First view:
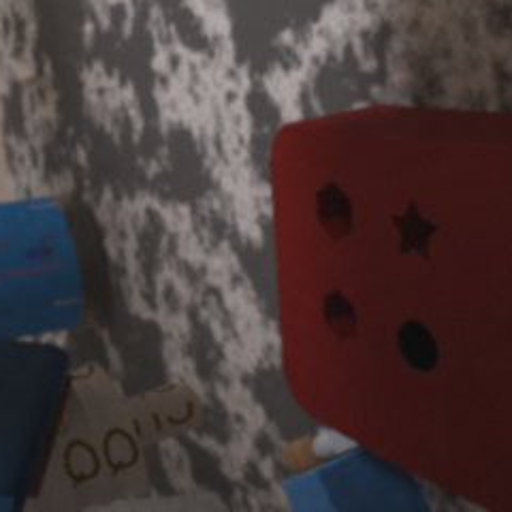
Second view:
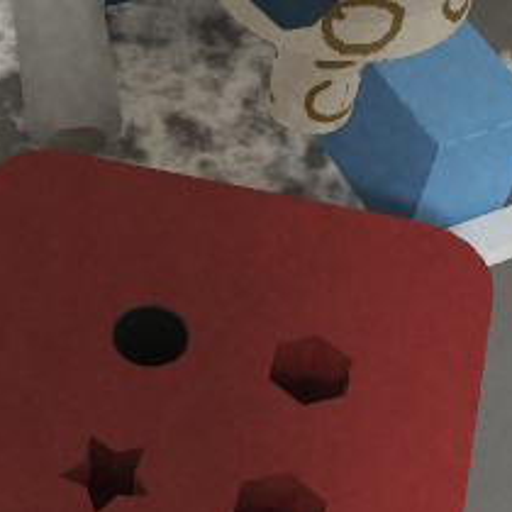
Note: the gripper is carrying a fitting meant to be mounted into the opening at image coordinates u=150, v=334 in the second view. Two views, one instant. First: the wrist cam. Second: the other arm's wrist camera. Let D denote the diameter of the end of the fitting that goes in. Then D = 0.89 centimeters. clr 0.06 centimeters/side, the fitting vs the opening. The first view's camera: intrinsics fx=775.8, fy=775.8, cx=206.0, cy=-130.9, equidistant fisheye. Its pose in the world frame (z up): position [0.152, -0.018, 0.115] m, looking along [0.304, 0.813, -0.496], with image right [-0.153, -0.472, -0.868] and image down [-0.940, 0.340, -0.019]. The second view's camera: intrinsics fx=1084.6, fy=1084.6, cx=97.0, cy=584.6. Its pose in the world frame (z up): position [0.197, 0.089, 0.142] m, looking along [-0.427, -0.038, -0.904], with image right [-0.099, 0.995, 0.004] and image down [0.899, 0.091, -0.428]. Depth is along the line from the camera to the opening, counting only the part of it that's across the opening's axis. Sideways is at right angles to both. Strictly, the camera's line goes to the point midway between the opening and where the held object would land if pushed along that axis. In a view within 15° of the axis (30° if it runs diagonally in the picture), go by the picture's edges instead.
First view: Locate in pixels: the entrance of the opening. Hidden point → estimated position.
(416, 346)
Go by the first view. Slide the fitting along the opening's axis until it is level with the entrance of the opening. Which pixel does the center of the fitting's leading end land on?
(365, 341)
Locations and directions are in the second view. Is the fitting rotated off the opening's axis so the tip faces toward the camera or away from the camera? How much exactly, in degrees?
toward, 3°
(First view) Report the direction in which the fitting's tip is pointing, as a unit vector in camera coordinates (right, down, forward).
[0.87, -0.04, 0.49]
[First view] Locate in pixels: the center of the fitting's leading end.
(191, 404)
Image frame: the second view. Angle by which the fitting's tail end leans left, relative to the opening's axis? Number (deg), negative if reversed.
-1
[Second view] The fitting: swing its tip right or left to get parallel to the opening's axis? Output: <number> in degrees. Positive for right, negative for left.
1
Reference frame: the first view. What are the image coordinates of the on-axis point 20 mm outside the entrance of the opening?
(327, 385)
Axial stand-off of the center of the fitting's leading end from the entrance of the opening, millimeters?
37.9 mm
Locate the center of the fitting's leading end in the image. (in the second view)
(308, 106)
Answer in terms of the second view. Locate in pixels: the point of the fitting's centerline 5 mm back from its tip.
(318, 63)
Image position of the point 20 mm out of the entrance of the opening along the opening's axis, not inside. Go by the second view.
(158, 227)
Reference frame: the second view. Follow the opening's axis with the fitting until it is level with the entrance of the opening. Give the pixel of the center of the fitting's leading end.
(257, 338)
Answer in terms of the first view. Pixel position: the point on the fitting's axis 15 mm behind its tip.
(108, 430)
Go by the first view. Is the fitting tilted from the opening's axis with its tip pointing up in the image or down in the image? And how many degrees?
up, 2°
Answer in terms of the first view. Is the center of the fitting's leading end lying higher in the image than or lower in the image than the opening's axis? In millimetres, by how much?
higher, 5.1 mm
